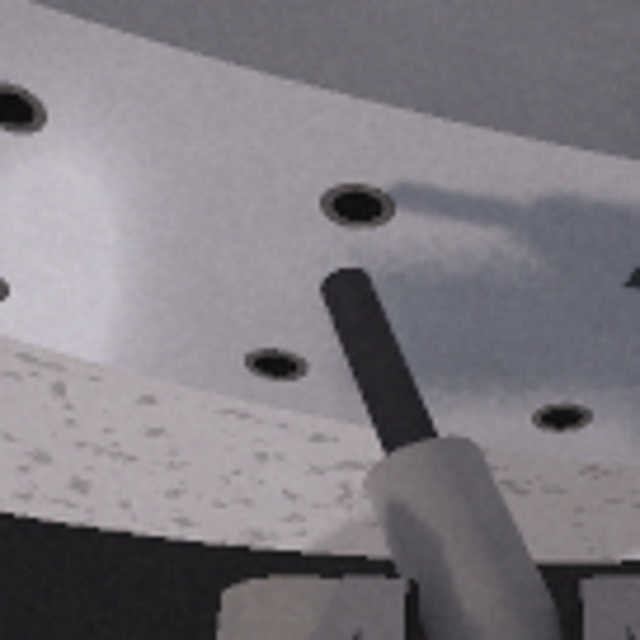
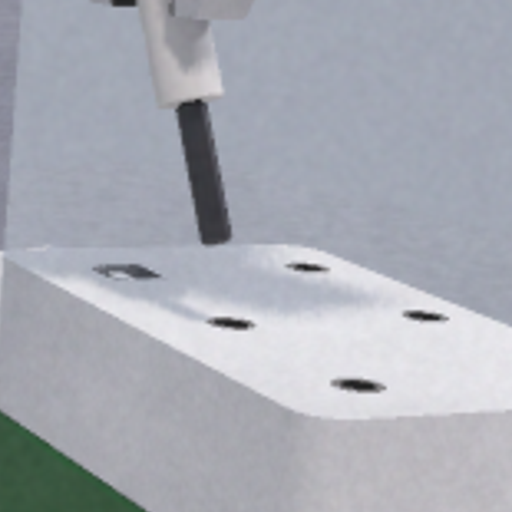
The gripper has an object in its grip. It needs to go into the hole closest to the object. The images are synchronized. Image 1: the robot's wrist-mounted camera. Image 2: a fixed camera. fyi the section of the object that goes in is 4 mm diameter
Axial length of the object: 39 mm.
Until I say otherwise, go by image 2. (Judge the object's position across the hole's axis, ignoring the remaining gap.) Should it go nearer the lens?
No
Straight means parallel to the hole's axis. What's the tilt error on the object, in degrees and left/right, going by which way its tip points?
16° right
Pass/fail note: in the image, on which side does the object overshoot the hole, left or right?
Left
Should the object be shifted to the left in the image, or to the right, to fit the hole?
It should be shifted to the right.
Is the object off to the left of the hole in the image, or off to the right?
It's off to the left.
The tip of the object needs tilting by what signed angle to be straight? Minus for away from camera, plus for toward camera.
-14°
